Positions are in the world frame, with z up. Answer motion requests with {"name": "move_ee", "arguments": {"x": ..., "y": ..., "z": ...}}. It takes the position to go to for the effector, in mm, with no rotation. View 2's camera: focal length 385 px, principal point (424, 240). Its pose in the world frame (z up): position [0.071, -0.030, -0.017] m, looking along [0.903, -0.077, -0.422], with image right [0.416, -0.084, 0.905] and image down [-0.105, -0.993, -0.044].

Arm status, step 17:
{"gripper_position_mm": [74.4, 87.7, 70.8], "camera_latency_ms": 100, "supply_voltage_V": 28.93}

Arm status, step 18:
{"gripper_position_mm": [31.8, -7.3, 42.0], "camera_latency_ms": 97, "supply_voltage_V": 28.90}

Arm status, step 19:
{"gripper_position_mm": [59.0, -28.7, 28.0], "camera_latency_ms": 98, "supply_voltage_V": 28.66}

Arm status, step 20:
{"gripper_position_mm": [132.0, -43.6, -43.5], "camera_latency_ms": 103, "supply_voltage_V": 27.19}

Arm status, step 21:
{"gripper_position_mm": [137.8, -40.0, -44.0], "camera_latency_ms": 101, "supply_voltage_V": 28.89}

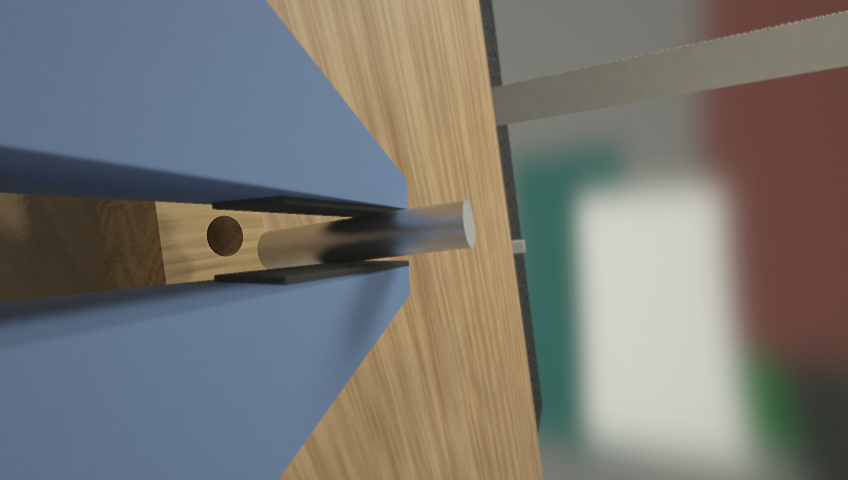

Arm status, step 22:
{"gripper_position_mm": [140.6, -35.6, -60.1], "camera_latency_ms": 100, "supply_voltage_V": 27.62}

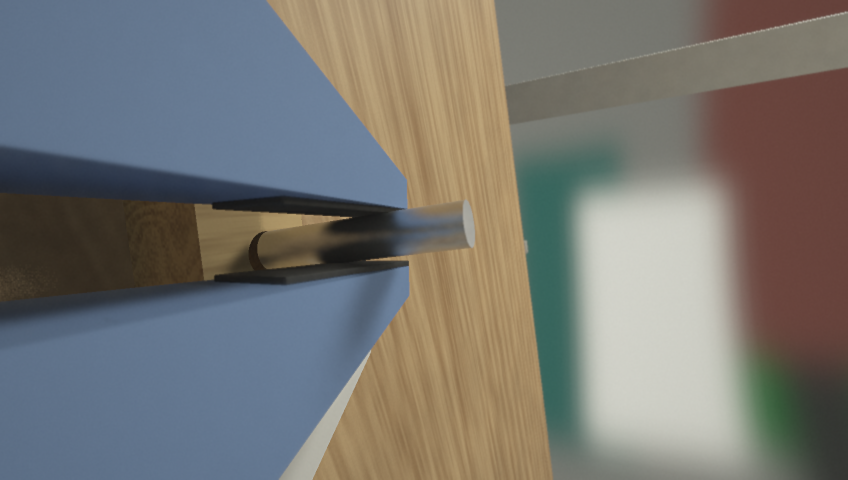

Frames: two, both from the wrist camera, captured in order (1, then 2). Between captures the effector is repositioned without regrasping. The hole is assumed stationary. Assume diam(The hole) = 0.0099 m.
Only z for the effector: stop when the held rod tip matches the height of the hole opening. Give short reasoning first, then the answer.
Now at [140.6, -35.6, -60.1]
Move by [0.0, 0.0, -2.3]
x: 140.6 + 0.0 = 140.6
y: -35.6 + 0.0 = -35.6
z: -60.1 - 2.3 = -62.4
=> {"name": "move_ee", "arguments": {"x": 140.6, "y": -35.6, "z": -62.4}}
